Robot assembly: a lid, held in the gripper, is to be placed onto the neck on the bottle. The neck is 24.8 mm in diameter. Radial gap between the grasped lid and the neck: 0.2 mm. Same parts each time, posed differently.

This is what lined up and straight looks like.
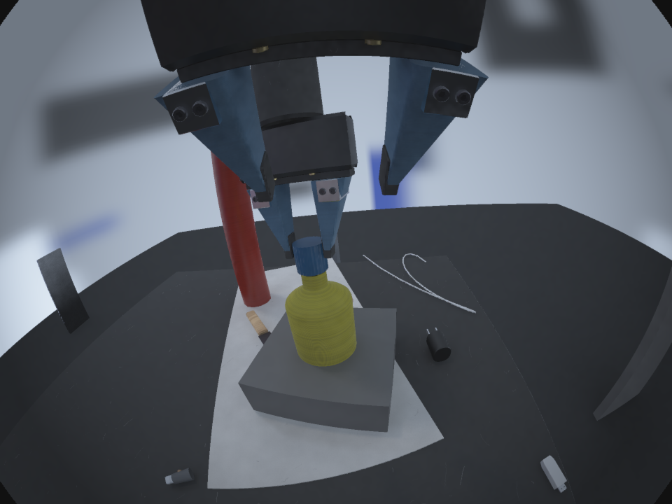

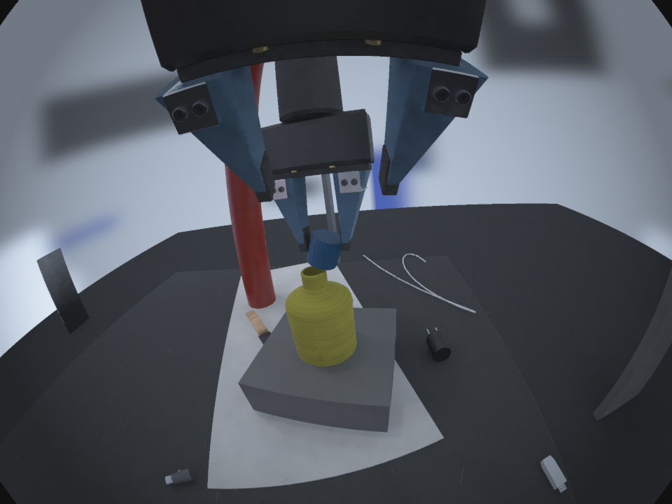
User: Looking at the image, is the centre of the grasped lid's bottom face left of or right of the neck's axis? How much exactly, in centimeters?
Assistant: Right, 0.94 cm
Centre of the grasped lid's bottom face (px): (321, 261)
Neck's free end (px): (313, 270)

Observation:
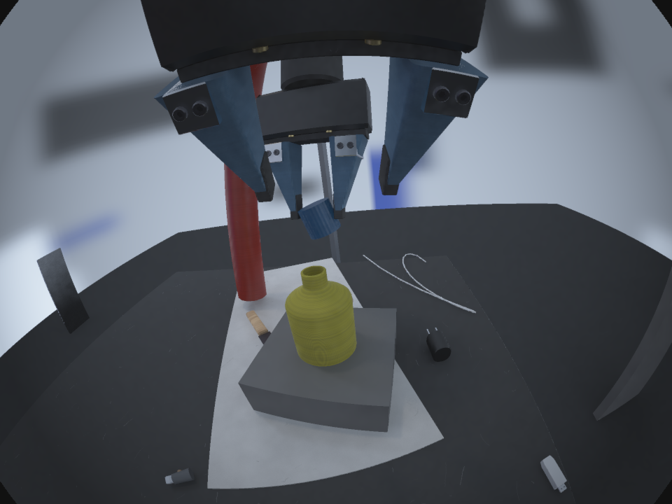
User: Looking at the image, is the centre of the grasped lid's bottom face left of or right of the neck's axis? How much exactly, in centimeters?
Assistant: Right, 1.73 cm
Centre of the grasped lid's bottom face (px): (325, 231)
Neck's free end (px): (313, 270)

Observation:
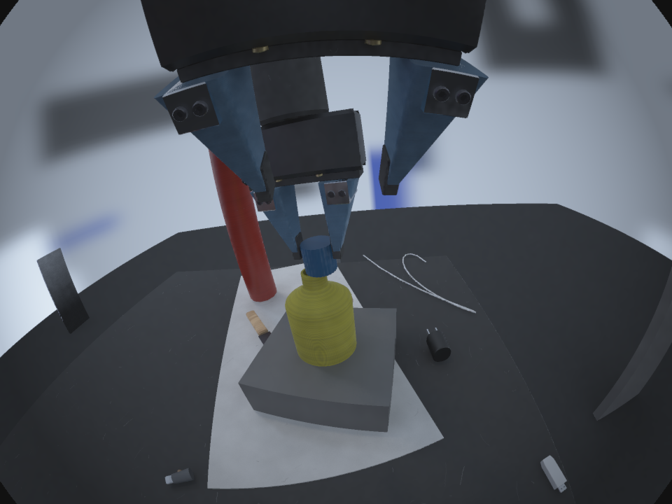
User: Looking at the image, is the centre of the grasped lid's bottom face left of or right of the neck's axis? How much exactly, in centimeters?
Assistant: Right, 0.82 cm
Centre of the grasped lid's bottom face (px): (321, 268)
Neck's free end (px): (313, 270)

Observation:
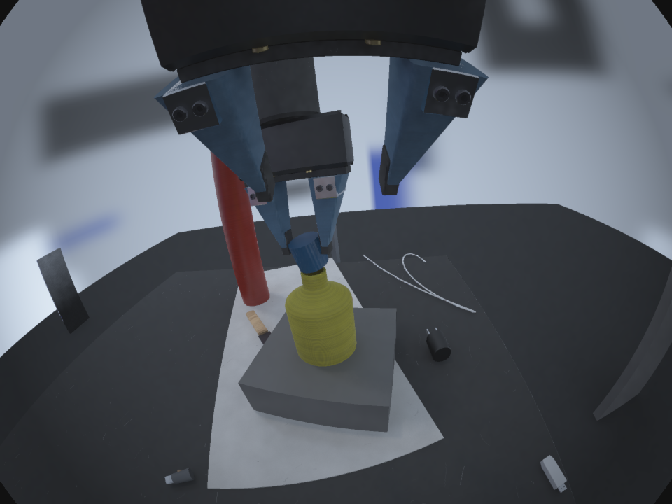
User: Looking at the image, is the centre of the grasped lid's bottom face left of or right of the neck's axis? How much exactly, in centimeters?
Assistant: Right, 0.21 cm
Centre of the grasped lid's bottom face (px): (314, 263)
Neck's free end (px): (313, 270)
